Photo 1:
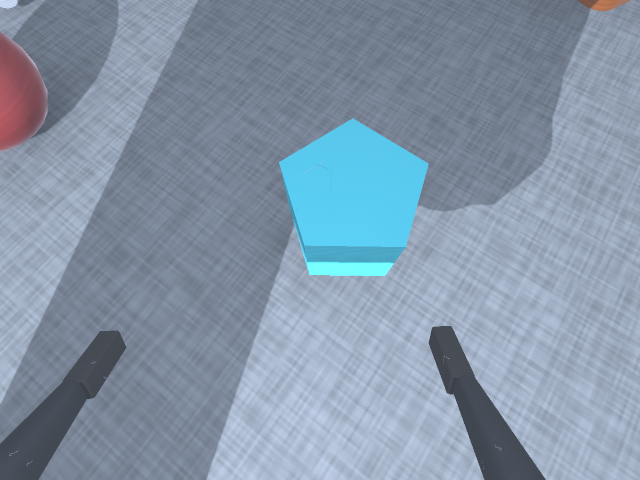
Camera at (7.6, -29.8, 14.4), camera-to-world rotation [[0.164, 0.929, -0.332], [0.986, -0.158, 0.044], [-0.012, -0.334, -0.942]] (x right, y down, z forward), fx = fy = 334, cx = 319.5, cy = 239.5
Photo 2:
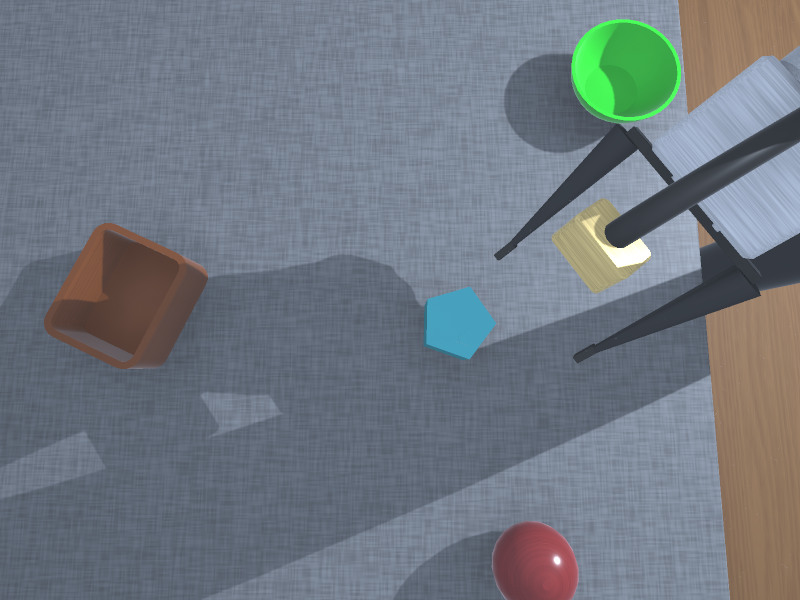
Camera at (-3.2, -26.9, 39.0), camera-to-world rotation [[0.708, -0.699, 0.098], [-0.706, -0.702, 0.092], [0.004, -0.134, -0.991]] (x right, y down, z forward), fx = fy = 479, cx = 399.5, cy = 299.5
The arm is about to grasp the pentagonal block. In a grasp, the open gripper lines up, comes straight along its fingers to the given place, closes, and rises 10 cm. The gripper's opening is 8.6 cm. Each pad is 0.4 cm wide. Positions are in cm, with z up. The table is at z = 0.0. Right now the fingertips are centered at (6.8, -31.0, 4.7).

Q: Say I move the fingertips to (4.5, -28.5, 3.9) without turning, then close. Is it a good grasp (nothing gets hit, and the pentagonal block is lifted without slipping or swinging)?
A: No

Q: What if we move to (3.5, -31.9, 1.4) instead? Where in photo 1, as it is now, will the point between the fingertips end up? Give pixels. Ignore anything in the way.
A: (254, 261)

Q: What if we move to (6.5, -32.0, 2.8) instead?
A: (253, 334)
